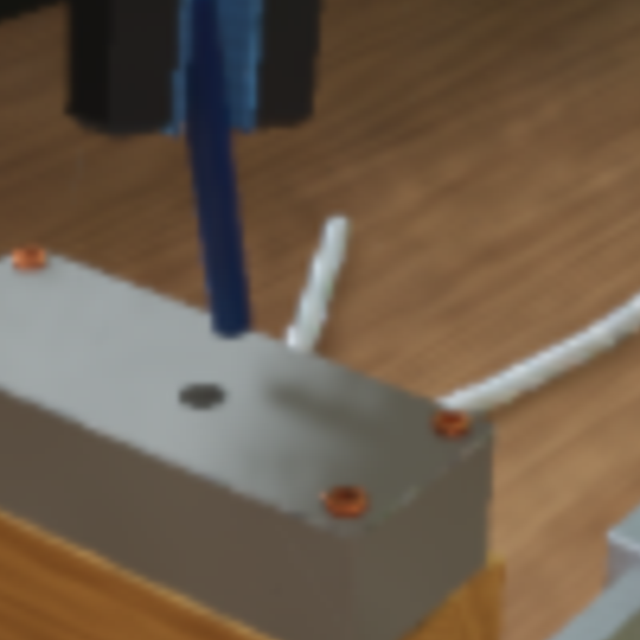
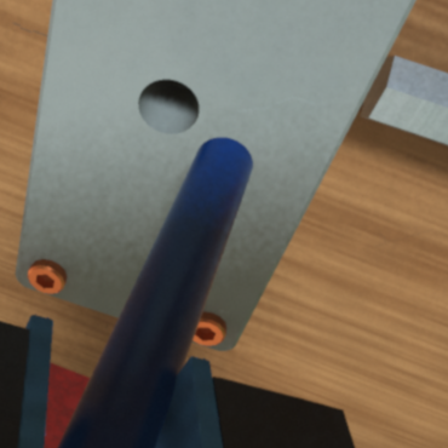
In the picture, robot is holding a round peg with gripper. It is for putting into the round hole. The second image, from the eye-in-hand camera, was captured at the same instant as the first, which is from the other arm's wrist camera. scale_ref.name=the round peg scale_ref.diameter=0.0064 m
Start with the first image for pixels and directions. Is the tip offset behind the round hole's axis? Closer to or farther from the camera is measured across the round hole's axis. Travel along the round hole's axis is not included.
yes
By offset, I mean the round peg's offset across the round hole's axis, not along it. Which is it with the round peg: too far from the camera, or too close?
Too far from the camera, 6.3 mm.
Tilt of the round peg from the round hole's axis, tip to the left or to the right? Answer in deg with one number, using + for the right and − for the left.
4
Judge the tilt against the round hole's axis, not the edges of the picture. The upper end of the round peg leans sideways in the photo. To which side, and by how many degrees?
Left, 4°
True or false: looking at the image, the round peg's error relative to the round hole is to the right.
True
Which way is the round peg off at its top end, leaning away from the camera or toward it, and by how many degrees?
Toward the camera, 3°
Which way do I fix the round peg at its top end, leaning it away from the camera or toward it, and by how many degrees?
Away from the camera, 3°
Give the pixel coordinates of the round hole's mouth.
(202, 395)
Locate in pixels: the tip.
(232, 327)
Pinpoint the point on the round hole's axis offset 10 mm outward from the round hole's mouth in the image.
(199, 337)
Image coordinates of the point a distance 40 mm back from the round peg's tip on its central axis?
(202, 78)
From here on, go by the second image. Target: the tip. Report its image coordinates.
(224, 162)
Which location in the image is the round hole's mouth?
(168, 107)
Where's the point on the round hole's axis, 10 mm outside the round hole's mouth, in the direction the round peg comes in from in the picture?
(151, 153)
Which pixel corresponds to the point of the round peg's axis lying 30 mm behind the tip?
(144, 356)
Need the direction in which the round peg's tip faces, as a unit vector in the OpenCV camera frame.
[0.34, -0.61, 0.72]
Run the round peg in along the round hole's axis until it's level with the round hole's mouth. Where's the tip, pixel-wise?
(233, 124)
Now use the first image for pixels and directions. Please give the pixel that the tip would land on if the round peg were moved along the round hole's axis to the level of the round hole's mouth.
(234, 373)
